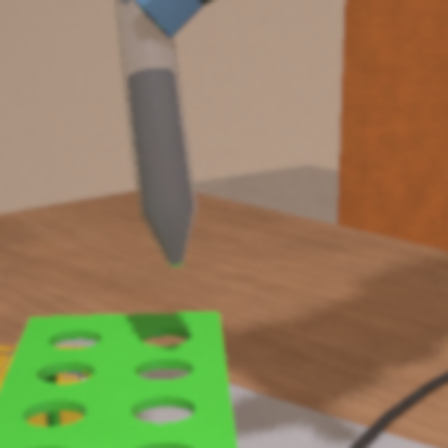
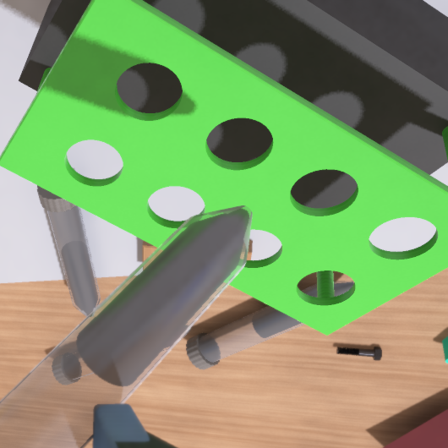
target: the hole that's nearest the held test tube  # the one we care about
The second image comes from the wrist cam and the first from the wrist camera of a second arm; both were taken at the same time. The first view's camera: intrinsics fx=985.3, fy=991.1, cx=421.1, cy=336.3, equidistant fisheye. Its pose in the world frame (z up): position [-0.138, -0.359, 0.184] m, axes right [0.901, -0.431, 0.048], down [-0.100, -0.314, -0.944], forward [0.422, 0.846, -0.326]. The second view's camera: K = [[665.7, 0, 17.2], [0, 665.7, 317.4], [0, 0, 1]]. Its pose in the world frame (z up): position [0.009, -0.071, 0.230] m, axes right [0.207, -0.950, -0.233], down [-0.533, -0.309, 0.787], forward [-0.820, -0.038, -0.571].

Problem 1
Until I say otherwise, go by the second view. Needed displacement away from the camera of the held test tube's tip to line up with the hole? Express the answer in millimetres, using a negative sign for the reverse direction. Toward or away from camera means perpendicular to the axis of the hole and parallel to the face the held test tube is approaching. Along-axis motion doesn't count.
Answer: 3.6

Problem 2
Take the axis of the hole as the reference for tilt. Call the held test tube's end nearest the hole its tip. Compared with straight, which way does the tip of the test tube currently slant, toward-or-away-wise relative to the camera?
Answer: Away from the camera

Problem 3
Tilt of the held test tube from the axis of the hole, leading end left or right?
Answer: Right

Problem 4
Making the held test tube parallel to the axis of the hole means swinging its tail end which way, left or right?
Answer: Right
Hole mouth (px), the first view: (164, 369)
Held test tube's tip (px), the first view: (176, 265)
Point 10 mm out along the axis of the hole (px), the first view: (162, 333)
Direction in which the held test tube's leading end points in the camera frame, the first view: [0.19, 0.98, -0.08]
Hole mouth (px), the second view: (238, 145)
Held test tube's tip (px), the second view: (244, 213)
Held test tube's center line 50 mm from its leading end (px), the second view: (112, 350)
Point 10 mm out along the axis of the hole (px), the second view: (236, 171)
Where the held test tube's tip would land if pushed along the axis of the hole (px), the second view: (248, 132)
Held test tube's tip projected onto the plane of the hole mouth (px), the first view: (179, 368)

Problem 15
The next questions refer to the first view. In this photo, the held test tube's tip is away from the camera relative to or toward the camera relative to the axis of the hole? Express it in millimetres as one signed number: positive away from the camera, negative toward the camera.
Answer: 0.4
